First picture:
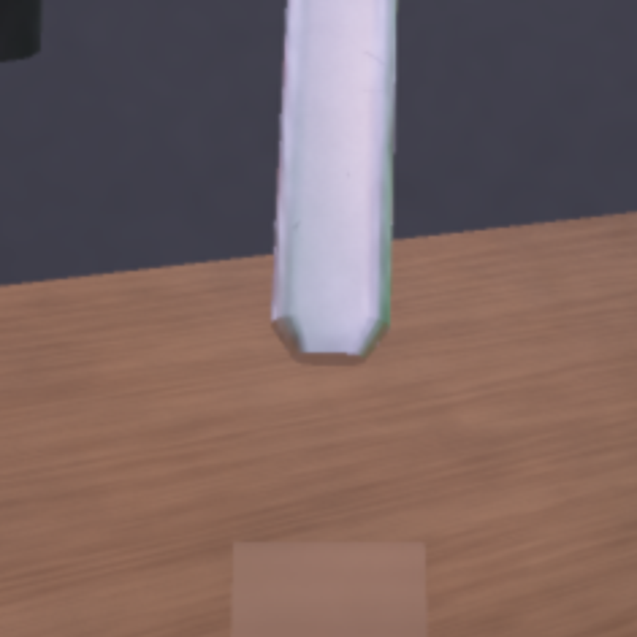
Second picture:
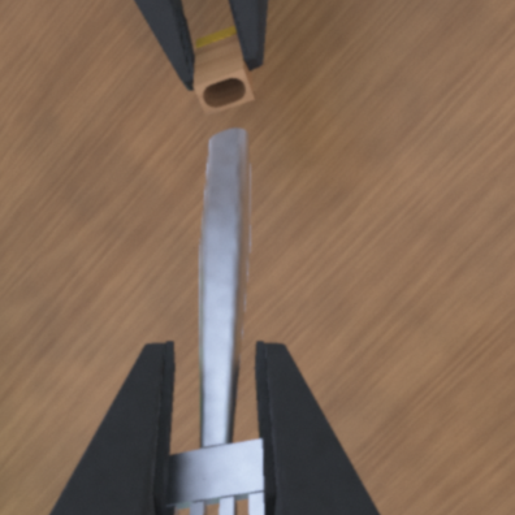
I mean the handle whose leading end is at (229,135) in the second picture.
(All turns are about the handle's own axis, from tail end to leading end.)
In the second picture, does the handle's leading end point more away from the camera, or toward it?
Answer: away

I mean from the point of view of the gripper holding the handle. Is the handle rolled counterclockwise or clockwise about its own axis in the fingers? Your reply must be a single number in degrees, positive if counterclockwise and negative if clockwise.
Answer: +19
